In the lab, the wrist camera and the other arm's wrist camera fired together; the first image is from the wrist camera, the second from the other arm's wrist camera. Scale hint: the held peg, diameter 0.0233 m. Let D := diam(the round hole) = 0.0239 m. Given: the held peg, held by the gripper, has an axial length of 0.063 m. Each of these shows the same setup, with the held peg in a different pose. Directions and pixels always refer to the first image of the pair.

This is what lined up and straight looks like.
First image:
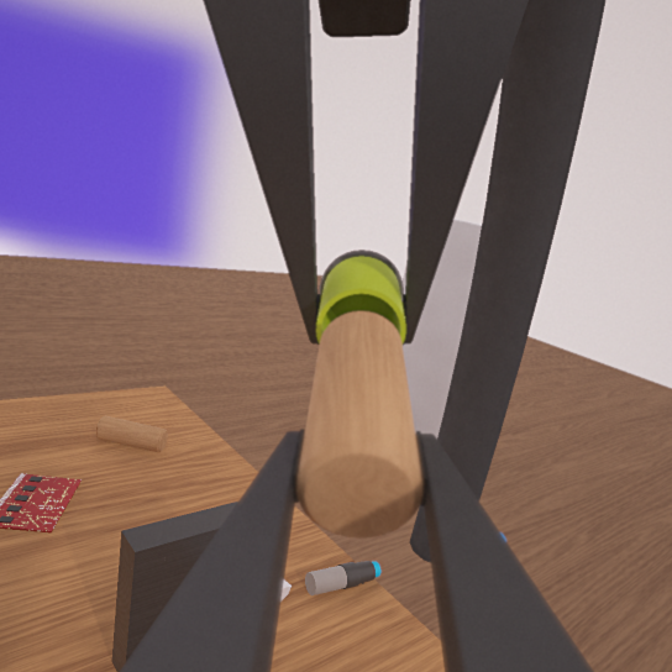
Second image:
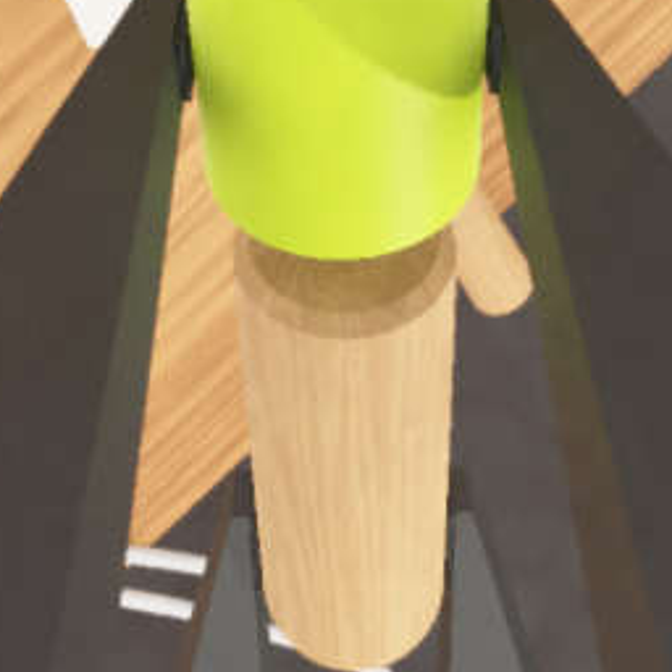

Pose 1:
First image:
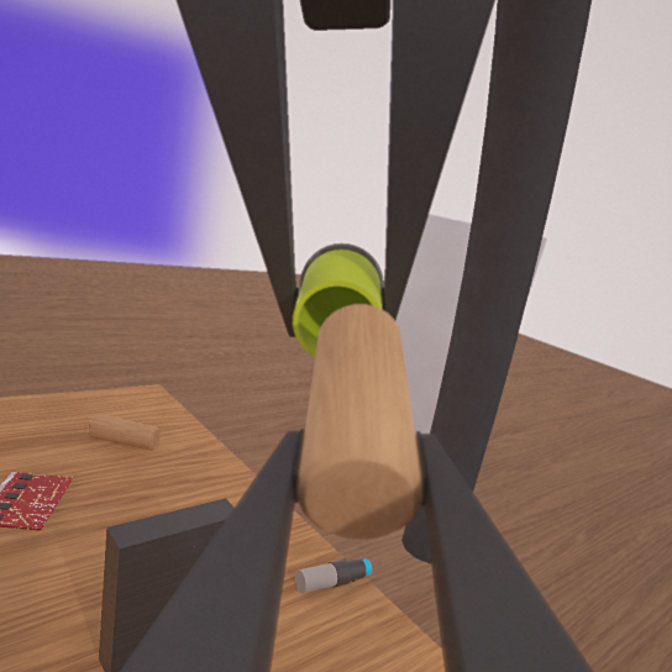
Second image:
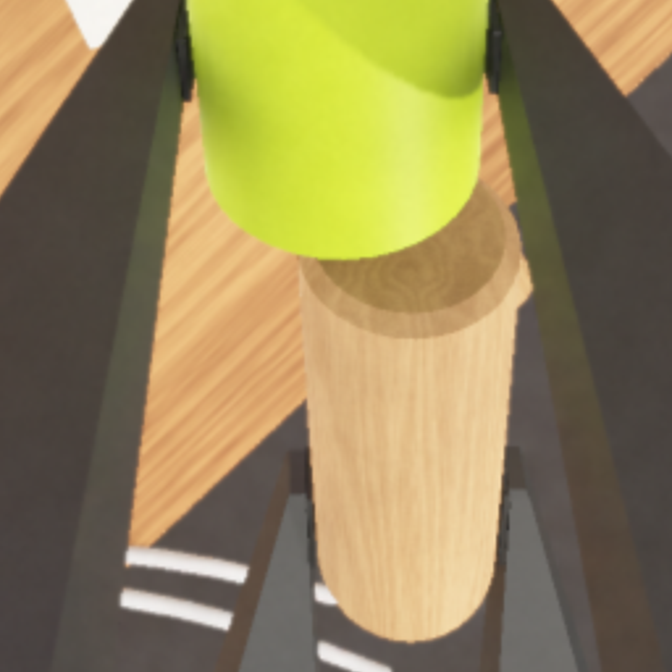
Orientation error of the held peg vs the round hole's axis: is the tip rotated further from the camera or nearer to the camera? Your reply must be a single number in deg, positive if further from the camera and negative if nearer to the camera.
-3.0
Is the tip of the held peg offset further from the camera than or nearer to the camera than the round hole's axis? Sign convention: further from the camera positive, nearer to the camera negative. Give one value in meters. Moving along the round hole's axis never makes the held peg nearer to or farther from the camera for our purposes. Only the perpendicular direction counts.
-0.0003
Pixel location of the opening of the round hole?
(337, 324)
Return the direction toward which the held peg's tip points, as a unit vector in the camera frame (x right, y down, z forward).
[0.05, -0.54, 0.84]
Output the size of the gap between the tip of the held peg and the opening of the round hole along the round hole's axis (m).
0.0111 m

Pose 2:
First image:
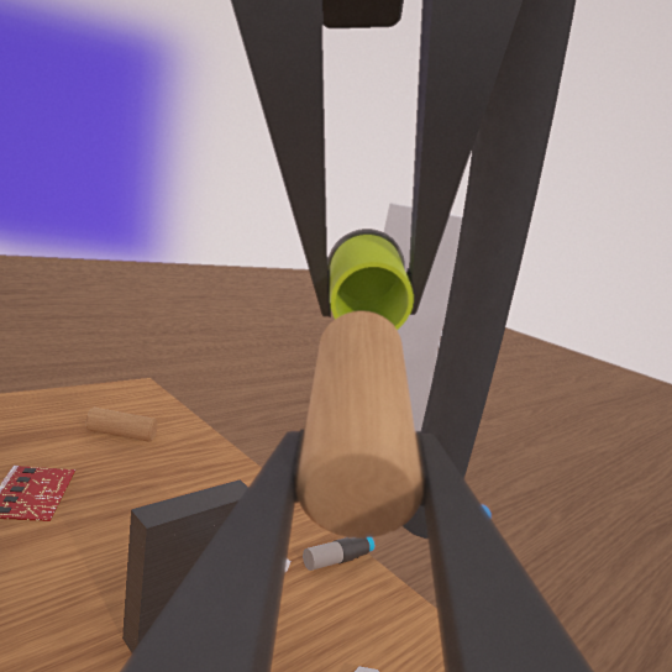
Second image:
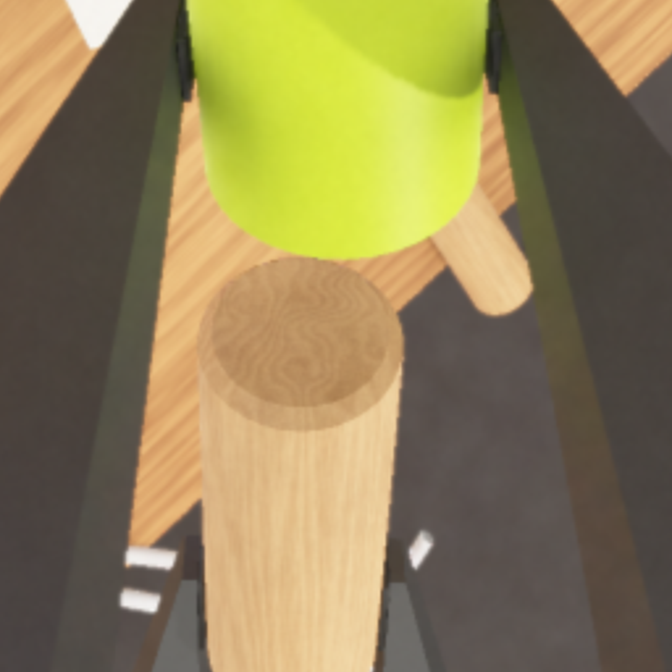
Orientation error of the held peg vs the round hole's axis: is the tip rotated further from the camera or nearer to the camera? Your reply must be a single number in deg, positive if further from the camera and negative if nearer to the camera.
1.2
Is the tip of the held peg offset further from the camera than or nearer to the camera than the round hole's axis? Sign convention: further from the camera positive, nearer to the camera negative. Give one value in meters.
0.0014
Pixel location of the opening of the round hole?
(371, 302)
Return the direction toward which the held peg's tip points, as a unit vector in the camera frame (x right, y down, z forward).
[0.06, -0.49, 0.87]
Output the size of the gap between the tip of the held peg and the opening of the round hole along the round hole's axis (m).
0.0286 m

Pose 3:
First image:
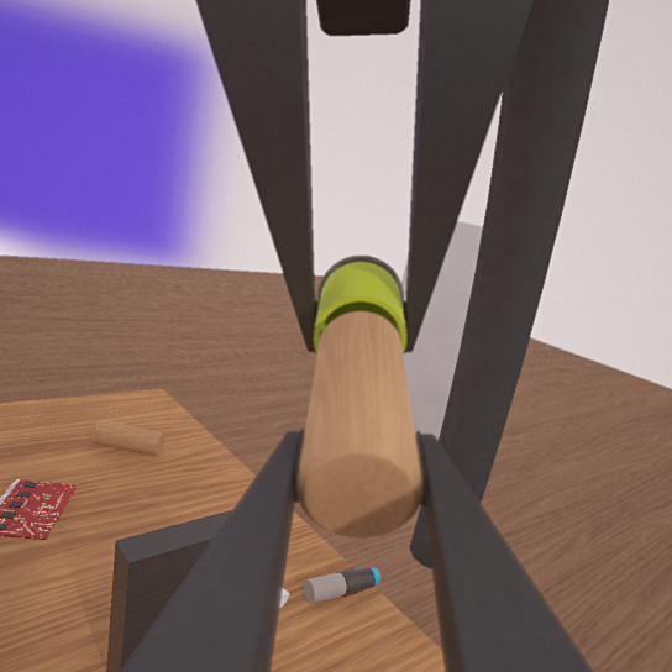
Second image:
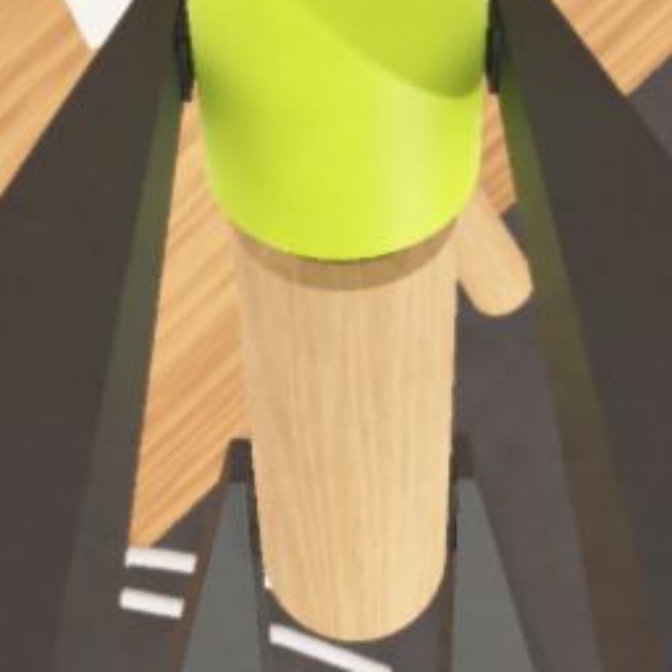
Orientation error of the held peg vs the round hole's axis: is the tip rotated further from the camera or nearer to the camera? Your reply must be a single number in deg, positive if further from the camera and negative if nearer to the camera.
0.0
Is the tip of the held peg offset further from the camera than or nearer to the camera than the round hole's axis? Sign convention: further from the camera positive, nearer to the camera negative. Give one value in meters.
0.0001
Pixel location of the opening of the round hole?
(359, 340)
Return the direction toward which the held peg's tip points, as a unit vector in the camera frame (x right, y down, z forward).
[0.06, -0.49, 0.87]
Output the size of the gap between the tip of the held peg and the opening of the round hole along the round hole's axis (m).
0.0048 m
